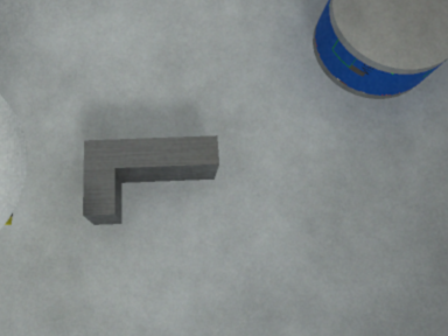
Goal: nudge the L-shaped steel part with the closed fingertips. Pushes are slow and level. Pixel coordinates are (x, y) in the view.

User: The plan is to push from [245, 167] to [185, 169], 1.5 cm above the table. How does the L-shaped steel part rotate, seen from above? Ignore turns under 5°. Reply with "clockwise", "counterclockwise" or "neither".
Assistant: neither
